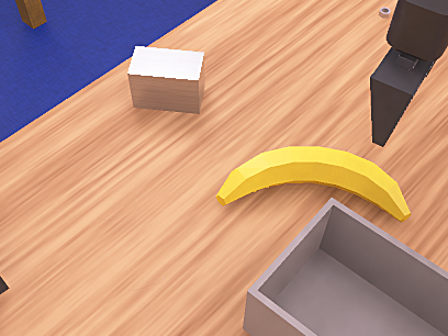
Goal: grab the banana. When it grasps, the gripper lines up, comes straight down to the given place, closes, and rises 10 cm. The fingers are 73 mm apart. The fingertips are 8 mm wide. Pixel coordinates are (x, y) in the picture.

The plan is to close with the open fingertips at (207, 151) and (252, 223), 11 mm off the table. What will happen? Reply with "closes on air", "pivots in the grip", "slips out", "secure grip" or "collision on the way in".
slips out
